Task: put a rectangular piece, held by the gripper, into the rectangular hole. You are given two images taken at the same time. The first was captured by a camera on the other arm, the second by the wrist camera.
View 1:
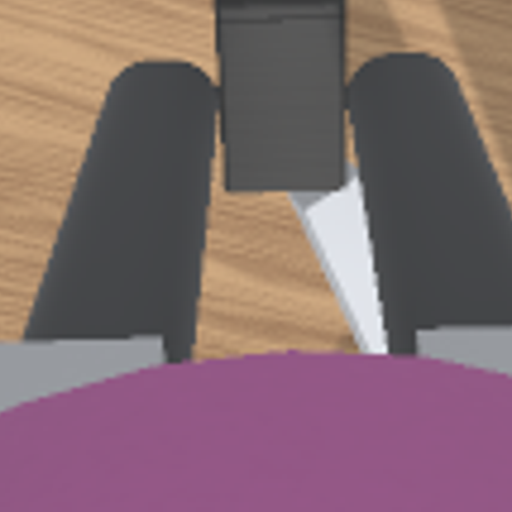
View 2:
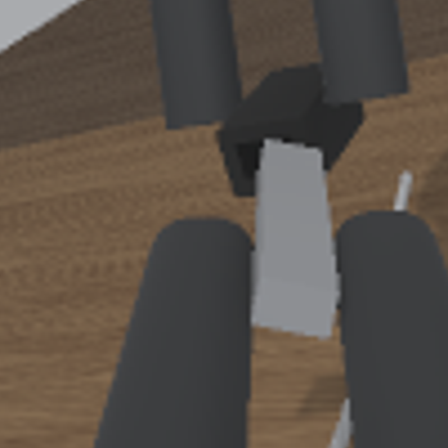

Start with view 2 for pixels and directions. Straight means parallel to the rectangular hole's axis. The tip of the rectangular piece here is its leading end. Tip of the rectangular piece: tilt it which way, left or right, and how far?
17° to the right

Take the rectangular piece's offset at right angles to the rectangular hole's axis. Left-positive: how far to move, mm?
5 mm

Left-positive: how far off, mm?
-5 mm

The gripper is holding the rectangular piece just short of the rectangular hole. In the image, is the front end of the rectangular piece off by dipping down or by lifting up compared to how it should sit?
down

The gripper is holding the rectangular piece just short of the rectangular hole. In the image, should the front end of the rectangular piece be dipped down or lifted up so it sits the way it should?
up

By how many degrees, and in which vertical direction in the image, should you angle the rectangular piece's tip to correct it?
11° up

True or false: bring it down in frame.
True

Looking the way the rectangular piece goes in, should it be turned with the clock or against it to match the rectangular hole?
Against it

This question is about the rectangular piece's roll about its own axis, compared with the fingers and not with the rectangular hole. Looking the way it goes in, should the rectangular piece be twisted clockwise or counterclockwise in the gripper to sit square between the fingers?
It should be twisted counterclockwise in the gripper.

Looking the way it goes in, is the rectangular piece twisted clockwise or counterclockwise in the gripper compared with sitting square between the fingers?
It's twisted clockwise in the gripper.
